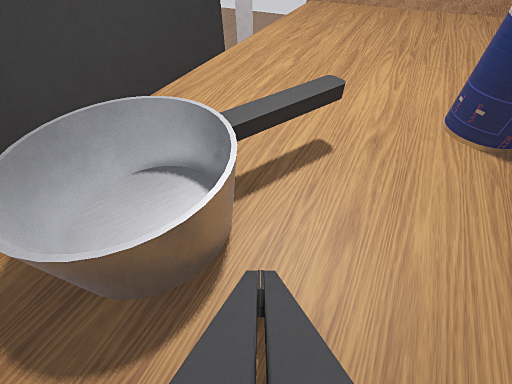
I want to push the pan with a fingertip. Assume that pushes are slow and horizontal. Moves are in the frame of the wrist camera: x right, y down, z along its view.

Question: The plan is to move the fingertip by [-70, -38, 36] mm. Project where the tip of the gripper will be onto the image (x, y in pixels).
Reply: [168, 215]

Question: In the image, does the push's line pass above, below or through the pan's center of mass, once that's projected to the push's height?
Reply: Through it

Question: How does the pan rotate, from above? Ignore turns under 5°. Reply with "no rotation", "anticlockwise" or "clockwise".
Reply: no rotation
